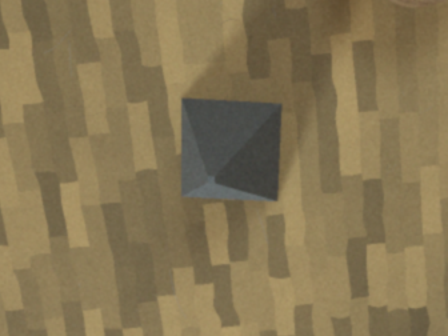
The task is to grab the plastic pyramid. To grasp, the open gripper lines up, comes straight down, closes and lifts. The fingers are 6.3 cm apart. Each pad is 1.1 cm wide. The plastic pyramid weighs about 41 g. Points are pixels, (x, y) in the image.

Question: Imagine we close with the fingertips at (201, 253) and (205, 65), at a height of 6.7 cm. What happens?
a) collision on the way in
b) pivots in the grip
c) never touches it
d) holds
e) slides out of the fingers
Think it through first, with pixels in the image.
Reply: Way in: clear.
The fingers overlap it by 0.5 cm from their tips.
Width at the pads: 0.5 cm
Once gripped, the pads press on it about 15° from head-on.
Weight: about 41 g
Center of mass: (226, 157), 0.0 cm horizontally from the middle of where it's gripped
The pads can hold that.
Answer: d
